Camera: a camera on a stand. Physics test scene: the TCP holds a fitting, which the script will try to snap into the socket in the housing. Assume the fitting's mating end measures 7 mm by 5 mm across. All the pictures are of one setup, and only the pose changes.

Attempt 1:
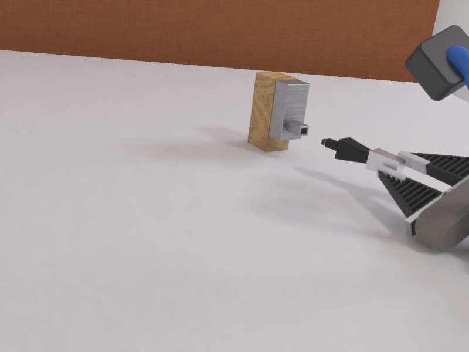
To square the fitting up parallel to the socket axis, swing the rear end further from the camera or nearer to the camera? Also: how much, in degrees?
Nearer, 16°
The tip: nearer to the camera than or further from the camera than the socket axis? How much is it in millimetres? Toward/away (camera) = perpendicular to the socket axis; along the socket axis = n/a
Further, 1.1 mm
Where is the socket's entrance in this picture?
(303, 131)
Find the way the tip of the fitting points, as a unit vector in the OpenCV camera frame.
[-0.77, -0.33, 0.56]
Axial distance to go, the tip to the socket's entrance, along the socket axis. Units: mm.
26.9 mm

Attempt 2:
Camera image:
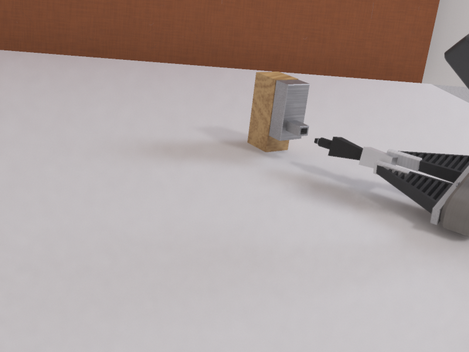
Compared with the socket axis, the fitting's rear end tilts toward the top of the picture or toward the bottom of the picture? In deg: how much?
Up, 7°
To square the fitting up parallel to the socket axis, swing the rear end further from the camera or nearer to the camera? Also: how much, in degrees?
Nearer, 19°
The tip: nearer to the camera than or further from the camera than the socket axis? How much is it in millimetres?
Further, 6.9 mm
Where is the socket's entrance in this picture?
(303, 131)
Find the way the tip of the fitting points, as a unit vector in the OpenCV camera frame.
[-0.80, -0.30, 0.51]
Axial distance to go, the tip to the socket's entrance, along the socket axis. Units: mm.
12.5 mm

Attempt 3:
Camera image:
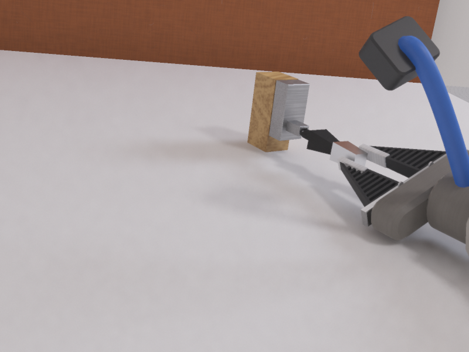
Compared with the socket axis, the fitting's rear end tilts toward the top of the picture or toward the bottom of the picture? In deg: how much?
Down, 1°
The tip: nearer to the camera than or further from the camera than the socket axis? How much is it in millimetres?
Nearer, 1.5 mm
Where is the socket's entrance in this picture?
(303, 131)
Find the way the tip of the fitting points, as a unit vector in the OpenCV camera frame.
[-0.55, -0.37, 0.75]
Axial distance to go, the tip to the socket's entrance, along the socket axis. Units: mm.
0.2 mm

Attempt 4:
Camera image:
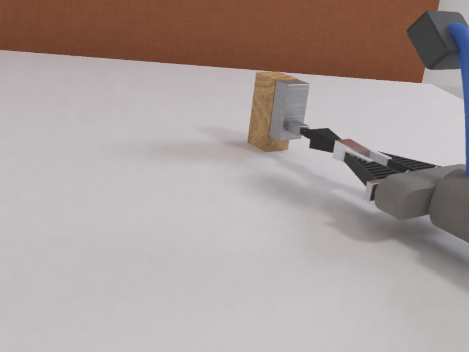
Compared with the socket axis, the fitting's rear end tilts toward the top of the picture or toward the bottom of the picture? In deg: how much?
0°
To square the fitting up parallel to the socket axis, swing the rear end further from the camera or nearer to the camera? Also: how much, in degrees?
0°
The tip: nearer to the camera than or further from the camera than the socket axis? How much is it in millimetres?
0.0 mm
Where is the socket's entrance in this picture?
(303, 131)
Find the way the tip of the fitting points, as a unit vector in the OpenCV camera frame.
[-0.56, -0.35, 0.75]
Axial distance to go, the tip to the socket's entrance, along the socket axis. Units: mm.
0.7 mm

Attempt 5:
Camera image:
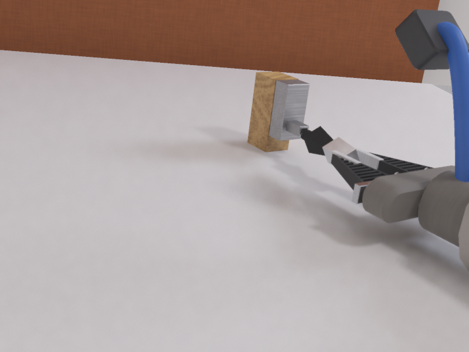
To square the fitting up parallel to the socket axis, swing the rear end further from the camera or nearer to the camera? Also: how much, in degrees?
Further, 9°
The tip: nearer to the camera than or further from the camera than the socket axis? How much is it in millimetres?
Nearer, 2.5 mm
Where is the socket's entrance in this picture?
(303, 131)
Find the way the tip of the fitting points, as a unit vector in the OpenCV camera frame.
[-0.43, -0.35, 0.84]
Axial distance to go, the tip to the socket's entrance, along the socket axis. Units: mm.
2.5 mm

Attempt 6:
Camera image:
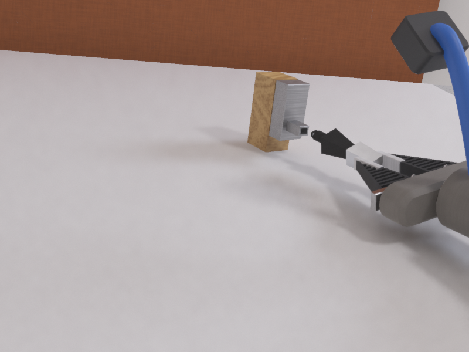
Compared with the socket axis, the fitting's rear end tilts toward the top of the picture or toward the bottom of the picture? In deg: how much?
Down, 2°
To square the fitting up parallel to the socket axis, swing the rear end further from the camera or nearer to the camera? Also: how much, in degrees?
Nearer, 6°
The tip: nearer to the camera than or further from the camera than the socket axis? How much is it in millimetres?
Further, 4.4 mm
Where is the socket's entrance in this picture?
(303, 131)
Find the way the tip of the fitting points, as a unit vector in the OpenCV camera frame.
[-0.62, -0.40, 0.67]
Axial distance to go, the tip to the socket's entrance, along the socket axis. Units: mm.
7.5 mm

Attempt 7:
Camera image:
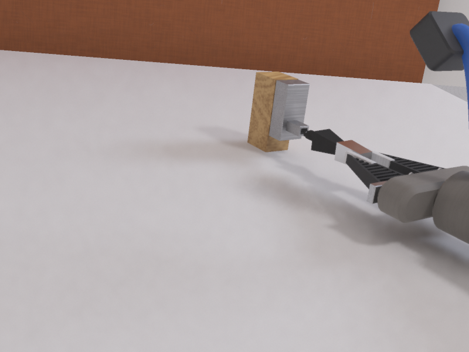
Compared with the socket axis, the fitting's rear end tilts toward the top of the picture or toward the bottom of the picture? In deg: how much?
0°
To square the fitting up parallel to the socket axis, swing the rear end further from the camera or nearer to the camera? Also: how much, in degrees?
0°
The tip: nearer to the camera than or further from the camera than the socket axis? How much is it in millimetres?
Nearer, 1.5 mm
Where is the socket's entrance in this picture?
(303, 131)
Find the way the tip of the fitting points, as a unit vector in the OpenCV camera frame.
[-0.56, -0.35, 0.75]
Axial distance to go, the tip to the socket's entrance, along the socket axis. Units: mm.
4.8 mm

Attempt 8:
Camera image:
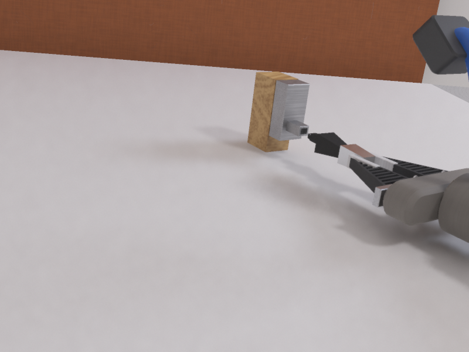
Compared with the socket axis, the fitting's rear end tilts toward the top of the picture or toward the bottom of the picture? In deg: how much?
Down, 1°
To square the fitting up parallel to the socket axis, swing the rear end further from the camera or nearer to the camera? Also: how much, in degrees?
Further, 1°
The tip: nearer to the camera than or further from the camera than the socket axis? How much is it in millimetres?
Further, 3.6 mm
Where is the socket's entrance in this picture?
(303, 131)
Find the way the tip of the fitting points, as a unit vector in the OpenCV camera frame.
[-0.54, -0.36, 0.76]
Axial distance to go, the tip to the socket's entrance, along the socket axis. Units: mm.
6.2 mm
